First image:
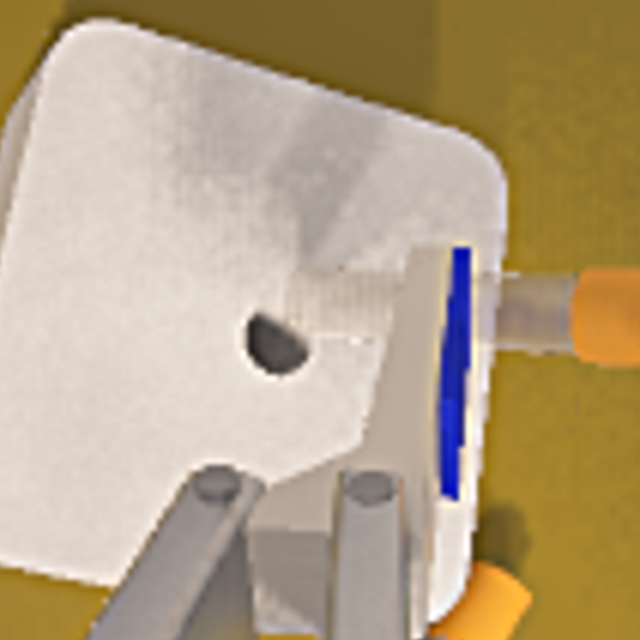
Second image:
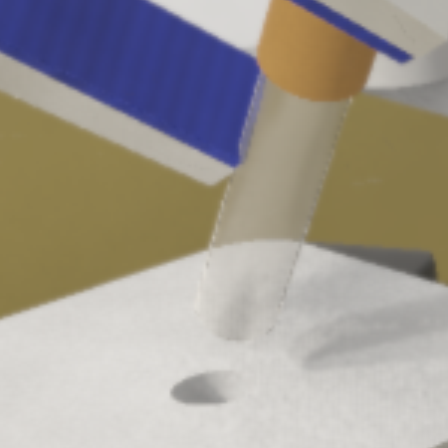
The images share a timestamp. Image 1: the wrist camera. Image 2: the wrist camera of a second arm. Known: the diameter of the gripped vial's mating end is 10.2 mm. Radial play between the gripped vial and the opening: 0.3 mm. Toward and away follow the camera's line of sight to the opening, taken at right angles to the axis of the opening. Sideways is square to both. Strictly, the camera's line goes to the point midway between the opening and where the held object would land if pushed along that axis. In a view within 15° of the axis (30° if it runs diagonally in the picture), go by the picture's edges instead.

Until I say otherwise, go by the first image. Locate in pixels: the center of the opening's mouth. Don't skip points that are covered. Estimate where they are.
(278, 339)

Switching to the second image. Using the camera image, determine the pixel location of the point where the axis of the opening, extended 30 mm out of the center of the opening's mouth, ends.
(184, 160)

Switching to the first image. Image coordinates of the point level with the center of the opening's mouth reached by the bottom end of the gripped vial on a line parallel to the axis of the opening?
(281, 310)

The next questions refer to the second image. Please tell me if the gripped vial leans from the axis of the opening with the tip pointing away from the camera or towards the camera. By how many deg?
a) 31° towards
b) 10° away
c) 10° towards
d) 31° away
d

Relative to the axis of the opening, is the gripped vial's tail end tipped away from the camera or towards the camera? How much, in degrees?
Towards, 31°

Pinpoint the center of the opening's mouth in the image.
(215, 387)

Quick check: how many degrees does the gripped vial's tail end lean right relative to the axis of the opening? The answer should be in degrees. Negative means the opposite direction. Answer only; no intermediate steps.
15

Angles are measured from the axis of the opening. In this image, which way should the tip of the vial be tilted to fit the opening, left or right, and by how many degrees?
Right, 15 degrees

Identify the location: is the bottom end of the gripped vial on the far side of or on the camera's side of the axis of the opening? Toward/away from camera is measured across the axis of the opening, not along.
Far side

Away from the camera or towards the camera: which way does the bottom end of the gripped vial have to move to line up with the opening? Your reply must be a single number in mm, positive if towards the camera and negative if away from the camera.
2.7

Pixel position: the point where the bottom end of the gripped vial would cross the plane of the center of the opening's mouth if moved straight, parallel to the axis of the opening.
(243, 375)

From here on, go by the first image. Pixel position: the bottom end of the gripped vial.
(303, 299)

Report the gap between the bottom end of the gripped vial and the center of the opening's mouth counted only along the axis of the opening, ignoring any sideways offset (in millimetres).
8.6 mm

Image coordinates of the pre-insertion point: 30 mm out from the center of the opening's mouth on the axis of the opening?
(362, 302)

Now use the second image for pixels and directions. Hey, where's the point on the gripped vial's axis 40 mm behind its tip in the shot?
(303, 93)

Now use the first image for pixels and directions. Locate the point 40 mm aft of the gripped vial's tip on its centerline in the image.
(556, 313)

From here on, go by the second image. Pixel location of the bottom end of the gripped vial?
(235, 312)

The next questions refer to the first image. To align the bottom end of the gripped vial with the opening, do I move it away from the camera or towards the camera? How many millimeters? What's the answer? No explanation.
Towards, 2.4 mm

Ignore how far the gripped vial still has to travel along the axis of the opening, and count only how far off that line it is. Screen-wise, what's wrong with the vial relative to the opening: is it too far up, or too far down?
It's too far up on the screen.
